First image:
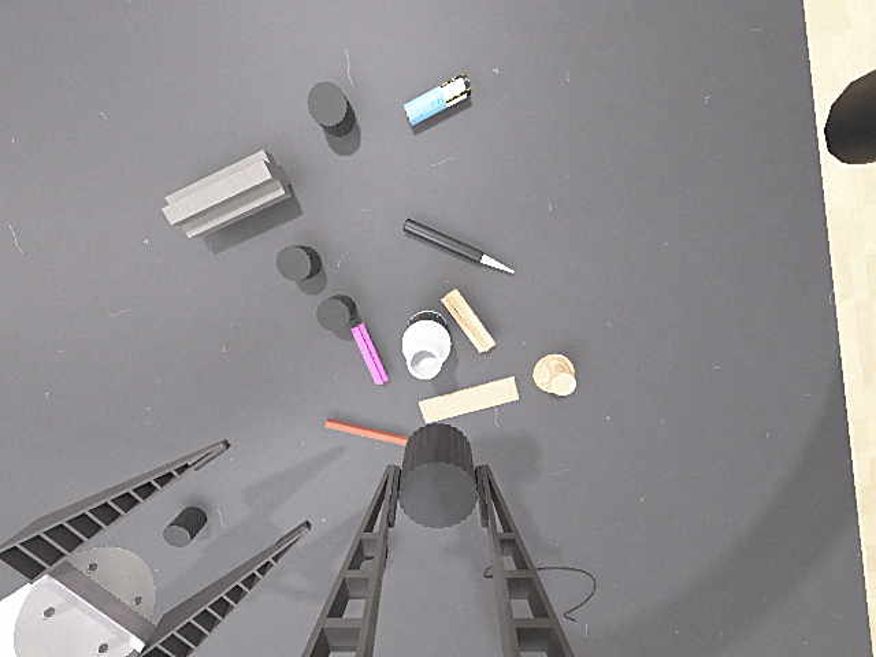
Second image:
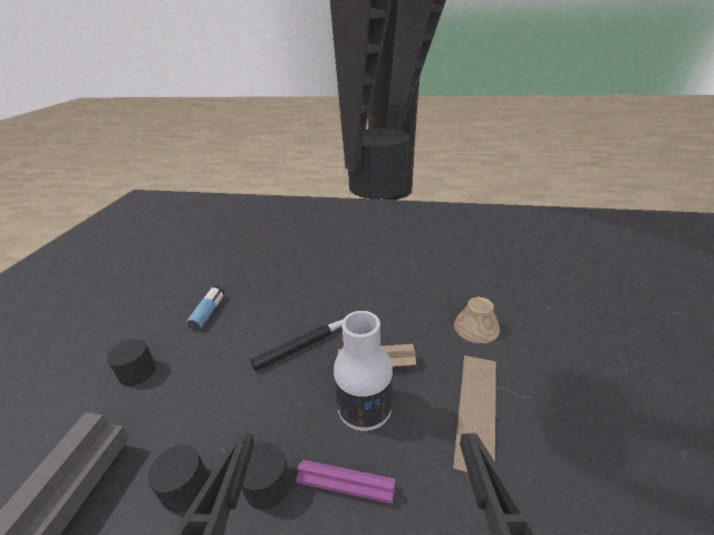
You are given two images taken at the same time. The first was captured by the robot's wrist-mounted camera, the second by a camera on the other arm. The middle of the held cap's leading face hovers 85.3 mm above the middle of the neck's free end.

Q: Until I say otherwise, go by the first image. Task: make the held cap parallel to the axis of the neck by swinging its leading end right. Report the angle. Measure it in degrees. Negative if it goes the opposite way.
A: 0

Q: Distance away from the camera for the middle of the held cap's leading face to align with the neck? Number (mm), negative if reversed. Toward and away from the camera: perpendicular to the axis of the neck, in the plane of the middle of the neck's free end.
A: -6.6

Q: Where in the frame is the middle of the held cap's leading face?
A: (437, 452)

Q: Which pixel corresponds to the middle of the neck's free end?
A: (424, 363)

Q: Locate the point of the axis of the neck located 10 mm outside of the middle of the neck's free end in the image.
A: (423, 369)

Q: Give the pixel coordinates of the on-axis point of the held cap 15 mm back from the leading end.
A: (437, 477)

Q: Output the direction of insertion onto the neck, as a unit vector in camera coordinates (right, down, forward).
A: [0.00, -0.26, 0.97]

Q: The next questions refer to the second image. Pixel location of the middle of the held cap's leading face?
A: (377, 187)

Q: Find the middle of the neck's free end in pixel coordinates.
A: (361, 323)

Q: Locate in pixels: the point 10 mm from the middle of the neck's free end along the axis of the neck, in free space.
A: (360, 310)

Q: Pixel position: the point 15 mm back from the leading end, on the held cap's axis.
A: (377, 156)

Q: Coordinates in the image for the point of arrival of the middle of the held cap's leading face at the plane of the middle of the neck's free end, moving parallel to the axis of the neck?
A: (379, 318)

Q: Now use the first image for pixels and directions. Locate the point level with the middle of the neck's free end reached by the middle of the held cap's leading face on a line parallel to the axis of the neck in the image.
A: (437, 373)
